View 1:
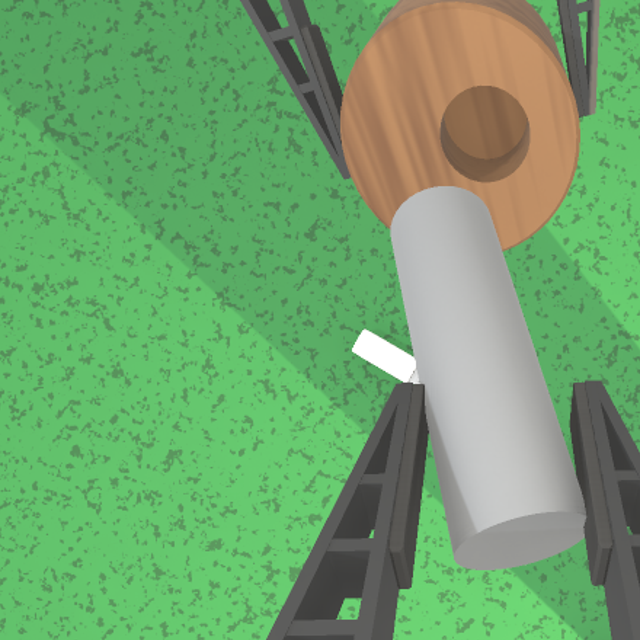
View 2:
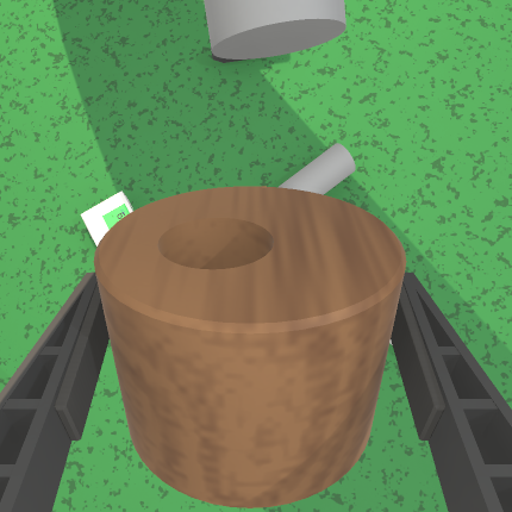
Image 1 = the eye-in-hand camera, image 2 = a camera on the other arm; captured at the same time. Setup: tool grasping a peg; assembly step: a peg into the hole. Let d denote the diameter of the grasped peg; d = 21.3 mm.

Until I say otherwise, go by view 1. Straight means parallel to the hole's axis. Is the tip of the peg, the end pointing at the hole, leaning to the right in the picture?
No
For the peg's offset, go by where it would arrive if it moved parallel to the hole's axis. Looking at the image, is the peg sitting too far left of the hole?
Yes
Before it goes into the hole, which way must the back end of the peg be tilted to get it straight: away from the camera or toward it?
The back end must be tilted 14° toward the camera.
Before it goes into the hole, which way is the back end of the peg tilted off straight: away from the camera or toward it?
The back end is tilted 14° away from the camera.
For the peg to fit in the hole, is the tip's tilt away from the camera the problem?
No
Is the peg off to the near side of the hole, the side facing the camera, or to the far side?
far
